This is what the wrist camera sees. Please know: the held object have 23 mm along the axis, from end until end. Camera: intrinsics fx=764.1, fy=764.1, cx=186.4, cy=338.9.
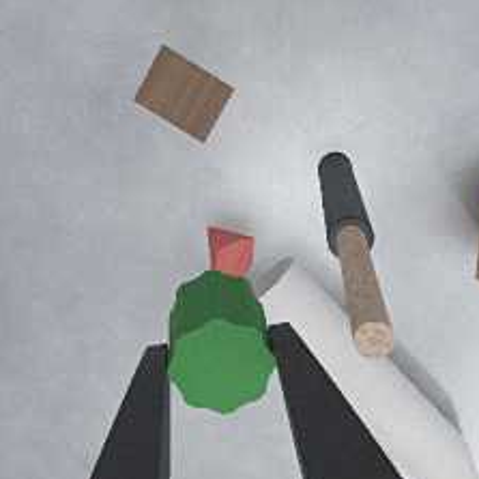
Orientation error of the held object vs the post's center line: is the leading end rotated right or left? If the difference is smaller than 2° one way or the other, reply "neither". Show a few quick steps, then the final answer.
Leading end at (216, 312)
20 mm back along its center line: (220, 360)
If it were straight, that would be at (204, 356)
The difference has a component of 15.6 px right
At about 5.86 px/mm, that's 15.6 / 5.86 = 2.7 mm
Its tail end leans asin(2.7 / 20) = 8° that way, so its leading end points left
Final answer: left
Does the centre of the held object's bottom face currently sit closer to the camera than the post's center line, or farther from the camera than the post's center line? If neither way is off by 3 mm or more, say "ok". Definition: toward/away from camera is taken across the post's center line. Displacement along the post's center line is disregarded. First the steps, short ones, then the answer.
Leading end at (216, 312), post at (373, 340)
Gap along the axis ≈ 1.3 mm
Pushed straight on, it lands at (216, 310)
Its miss has a component of 30.5 px closer to the camera
Scale that way ≈ 4.76 px/mm
Offset = 30.5 / 4.76 = 6.4 mm
Final answer: closer
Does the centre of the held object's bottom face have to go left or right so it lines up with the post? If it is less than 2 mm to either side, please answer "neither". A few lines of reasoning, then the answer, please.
Leading end at (216, 312), post at (373, 340)
Gap along the axis ≈ 1.3 mm
Pushed straight on, it lands at (216, 310)
Its miss has a component of 157.3 px left
Scale that way ≈ 5.21 px/mm
Offset = 157.3 / 5.21 = 30.2 mm
Final answer: right
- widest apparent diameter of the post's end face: 42 px
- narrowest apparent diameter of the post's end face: 37 px
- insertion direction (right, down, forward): [0.13, -0.40, 0.91]
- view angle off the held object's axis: 24°
